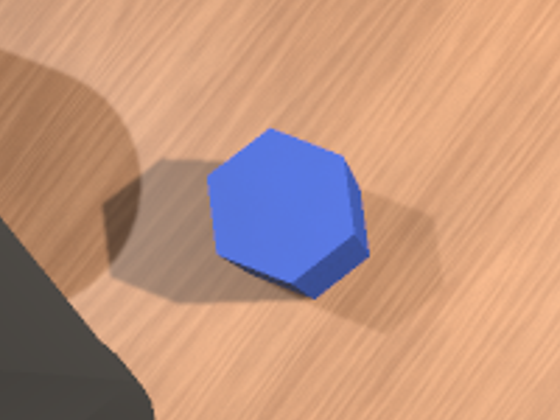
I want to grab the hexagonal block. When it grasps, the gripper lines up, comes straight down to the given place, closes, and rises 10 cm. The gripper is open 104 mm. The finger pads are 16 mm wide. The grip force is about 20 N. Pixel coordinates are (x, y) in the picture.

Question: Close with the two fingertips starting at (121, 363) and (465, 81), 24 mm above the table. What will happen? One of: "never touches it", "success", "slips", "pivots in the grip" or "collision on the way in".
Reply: success
